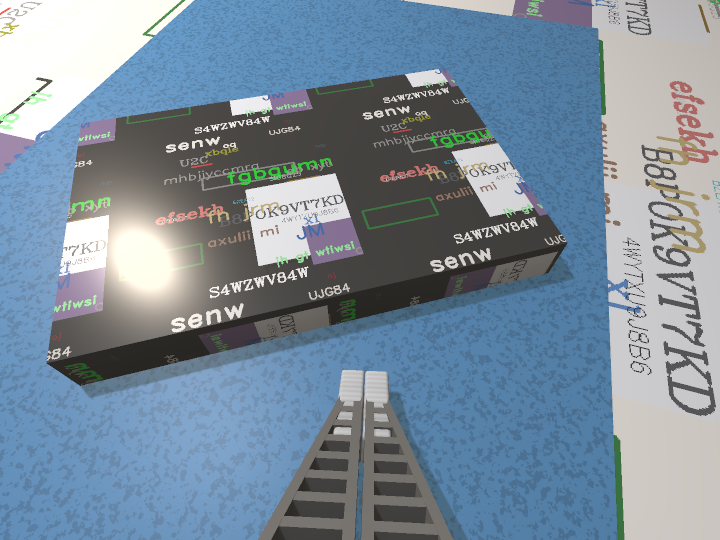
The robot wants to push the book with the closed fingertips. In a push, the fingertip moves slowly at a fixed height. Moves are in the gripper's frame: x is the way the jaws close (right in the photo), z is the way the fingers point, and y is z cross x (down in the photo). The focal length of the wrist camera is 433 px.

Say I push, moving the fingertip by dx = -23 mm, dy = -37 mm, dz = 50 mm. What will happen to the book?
It slides along with almost no turn.

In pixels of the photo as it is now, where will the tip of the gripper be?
[321, 251]

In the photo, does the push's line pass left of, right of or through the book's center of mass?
Through it
